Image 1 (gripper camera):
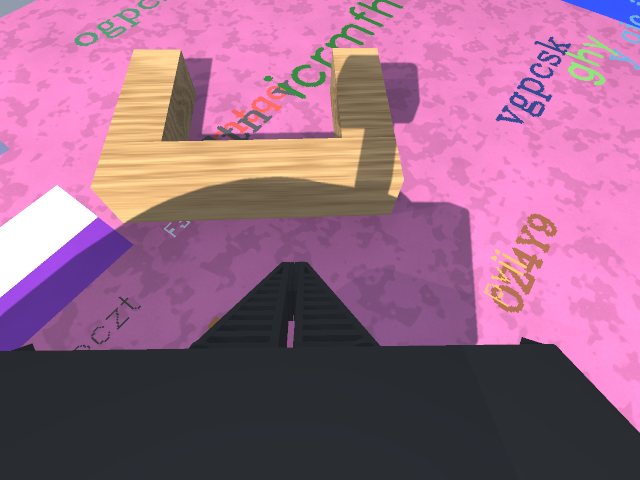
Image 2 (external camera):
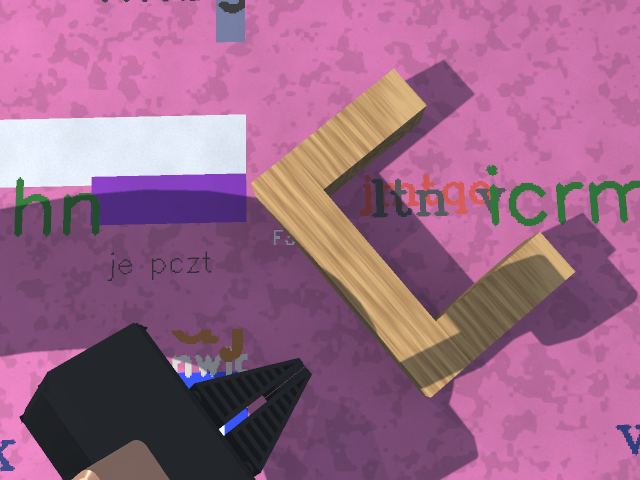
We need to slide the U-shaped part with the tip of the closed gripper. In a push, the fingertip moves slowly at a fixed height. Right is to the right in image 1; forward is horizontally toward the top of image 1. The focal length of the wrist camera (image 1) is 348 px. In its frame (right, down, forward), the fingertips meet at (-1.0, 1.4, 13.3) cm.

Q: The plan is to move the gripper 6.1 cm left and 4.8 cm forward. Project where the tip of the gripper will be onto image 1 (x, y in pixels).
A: (160, 174)

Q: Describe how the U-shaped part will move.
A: It slides, and turns clockwise by about 10° (seen from above).

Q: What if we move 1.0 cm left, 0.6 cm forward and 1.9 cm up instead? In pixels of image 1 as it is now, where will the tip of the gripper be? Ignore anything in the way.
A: (263, 239)
